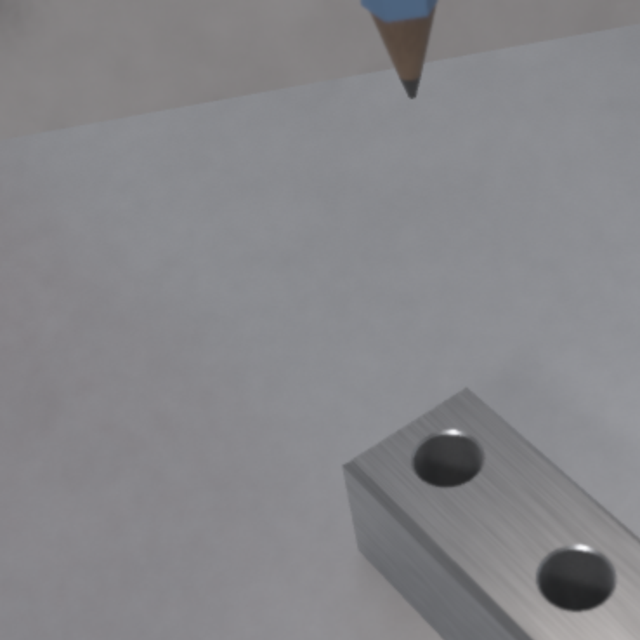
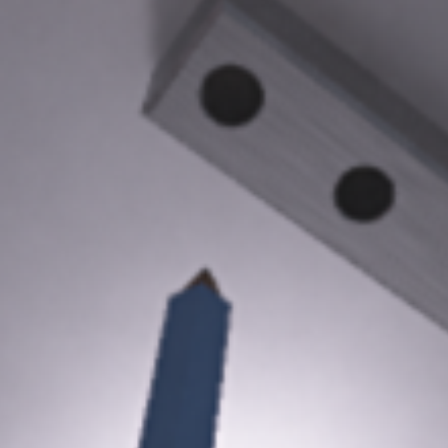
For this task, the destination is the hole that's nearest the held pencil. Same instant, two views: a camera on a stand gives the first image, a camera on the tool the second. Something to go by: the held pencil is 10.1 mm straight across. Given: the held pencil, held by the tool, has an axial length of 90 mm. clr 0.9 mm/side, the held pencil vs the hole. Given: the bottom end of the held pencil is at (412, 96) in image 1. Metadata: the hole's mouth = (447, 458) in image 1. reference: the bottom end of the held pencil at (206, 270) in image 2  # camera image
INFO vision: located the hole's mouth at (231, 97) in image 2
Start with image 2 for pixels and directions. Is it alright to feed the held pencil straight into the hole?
Yes. It's lined up and straight, so push it straight in.

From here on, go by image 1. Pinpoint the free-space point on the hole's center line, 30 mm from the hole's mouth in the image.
(435, 333)

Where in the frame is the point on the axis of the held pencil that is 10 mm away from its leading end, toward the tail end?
(405, 27)

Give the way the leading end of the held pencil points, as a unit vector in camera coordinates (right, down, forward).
[0.07, 0.64, 0.77]

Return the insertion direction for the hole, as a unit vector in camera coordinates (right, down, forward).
[0.06, 0.63, 0.77]

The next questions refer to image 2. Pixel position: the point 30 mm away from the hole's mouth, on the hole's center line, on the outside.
(222, 157)

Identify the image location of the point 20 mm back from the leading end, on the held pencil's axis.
(195, 337)

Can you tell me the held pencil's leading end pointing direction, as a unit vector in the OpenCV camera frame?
[0.00, -0.61, 0.79]

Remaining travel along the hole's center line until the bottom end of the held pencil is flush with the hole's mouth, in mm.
73.0 mm

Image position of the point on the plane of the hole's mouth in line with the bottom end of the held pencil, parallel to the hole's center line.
(231, 98)

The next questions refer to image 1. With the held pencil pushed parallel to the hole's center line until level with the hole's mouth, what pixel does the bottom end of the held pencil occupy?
(447, 459)
